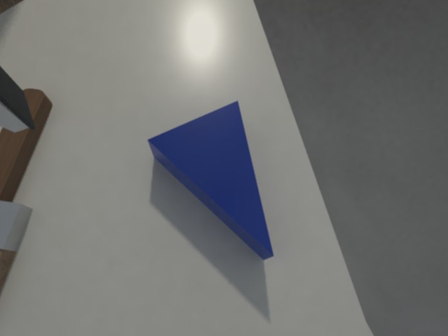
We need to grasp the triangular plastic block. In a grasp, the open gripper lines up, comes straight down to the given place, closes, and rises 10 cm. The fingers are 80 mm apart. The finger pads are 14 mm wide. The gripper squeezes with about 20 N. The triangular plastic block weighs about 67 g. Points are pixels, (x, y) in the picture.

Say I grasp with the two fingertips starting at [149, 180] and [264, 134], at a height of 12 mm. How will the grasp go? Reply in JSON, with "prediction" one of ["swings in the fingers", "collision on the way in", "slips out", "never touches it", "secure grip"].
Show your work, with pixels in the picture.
Way in: clear.
The fingers overlap it by 14 mm from their tips.
Width at the pads: 52 mm
Once gripped, the pads press on it about 20° from head-on.
Weight: about 67 g
Center of mass: [216, 167], 9 mm horizontally from the middle of where it's gripped
The pads can hold that.
Answer: {"prediction": "secure grip"}
